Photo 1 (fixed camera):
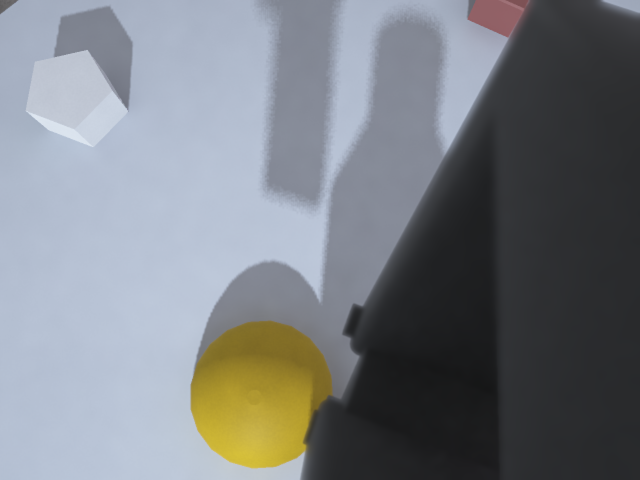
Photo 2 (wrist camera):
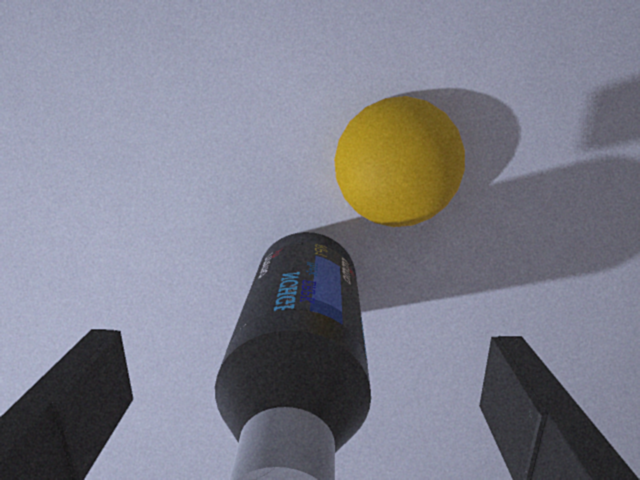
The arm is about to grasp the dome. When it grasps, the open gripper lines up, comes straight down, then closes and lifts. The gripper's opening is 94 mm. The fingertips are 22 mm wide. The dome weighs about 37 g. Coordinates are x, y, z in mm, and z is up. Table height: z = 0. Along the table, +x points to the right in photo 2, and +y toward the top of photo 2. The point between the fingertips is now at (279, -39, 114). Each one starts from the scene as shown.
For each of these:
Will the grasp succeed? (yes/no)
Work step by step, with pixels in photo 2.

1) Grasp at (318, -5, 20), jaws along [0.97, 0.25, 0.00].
Open fingertips: (300, 195) and (511, 142)
Their height above the table: 20 mm
Way in: clear.
The fingers overlap it by 11 mm from their tips.
They meet a corner or a slope.
That's too steep for friction to hold.
Answer: no

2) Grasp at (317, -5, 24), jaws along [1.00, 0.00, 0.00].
Open fingertips: (295, 171) and (513, 172)
Their height above the table: 24 mm
Way in: clear.
The fingers overlap it by 7 mm from their tips.
They meet a corner or a slope.
That's too steep for friction to hold.
Answer: no
